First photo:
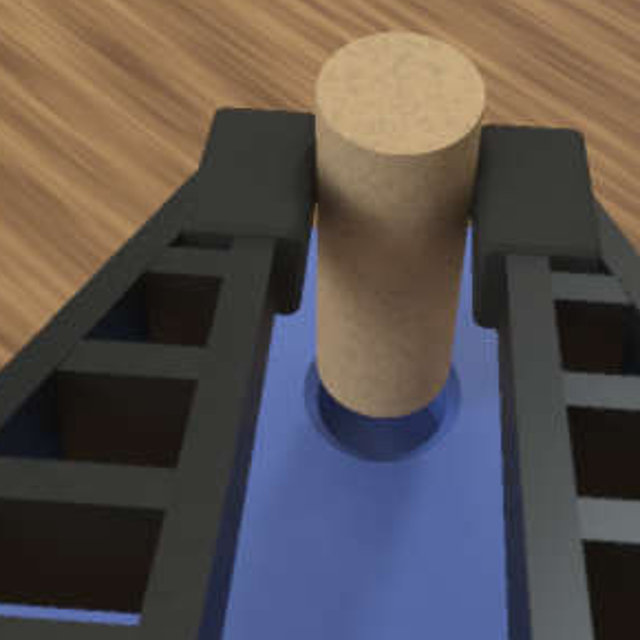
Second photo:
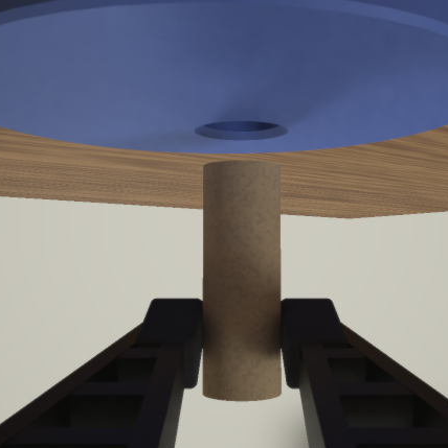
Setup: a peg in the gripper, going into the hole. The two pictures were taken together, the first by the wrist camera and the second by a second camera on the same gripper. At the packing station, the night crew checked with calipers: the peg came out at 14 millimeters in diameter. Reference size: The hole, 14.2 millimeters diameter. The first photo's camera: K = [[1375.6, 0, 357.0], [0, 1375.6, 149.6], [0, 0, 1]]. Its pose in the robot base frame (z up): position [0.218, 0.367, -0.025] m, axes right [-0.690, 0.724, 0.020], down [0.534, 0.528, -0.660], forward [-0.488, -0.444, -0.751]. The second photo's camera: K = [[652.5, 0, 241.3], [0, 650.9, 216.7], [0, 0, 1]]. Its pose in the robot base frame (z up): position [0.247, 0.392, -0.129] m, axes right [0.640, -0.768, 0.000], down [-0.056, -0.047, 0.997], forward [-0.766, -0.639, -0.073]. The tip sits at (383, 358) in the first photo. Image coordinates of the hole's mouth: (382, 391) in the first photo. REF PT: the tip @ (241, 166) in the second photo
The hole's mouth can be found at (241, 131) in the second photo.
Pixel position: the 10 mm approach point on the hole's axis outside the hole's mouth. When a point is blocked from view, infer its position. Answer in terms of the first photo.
(385, 340)

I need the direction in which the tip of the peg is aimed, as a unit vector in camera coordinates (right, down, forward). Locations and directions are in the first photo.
[-0.02, 0.66, 0.75]

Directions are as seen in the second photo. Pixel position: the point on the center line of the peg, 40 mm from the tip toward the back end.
(241, 390)

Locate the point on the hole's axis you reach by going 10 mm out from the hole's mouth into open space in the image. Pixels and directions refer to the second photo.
(241, 185)

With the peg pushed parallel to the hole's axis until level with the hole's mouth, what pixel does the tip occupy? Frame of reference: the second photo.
(241, 131)

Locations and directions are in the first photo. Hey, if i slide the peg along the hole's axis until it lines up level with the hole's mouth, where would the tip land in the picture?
(381, 391)

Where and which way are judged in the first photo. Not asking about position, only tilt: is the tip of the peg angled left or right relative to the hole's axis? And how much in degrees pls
0°

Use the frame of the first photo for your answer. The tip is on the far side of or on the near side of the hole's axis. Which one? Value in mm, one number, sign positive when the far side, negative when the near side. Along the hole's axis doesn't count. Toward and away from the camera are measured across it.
0
